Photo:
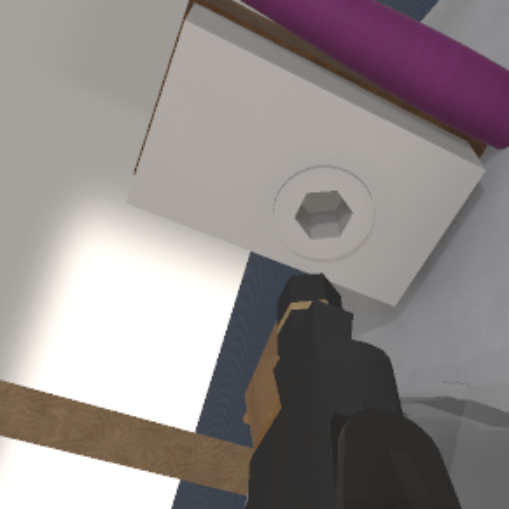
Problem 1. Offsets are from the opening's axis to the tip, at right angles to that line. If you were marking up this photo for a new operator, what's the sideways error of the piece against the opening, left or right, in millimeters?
Left, 6.4 mm

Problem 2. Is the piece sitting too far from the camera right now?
No
